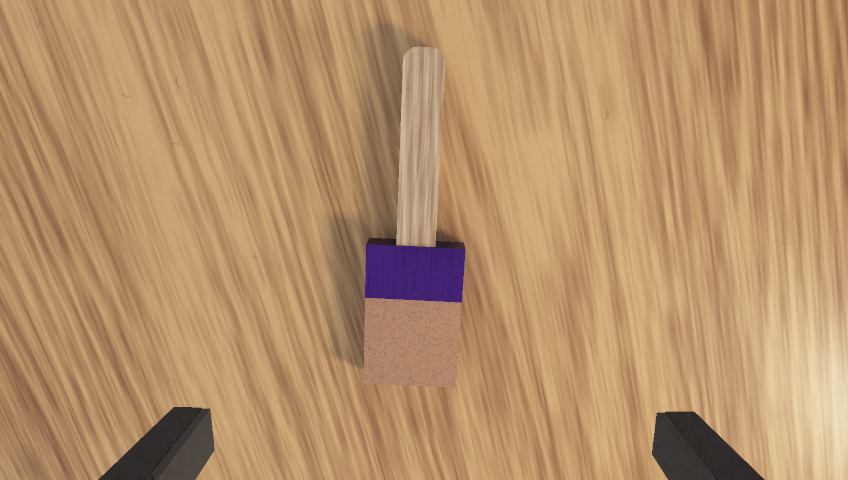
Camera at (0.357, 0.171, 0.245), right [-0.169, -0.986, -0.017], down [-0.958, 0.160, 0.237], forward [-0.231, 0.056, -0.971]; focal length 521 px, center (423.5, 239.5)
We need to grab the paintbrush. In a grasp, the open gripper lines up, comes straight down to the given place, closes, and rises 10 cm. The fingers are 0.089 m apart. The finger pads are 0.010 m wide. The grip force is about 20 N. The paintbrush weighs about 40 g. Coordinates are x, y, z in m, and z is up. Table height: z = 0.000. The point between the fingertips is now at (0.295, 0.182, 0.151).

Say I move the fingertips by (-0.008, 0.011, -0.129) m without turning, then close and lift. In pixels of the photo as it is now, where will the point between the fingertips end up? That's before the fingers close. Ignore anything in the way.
(410, 277)

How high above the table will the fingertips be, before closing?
0.022 m

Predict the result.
The fingers miss it, and close on air.
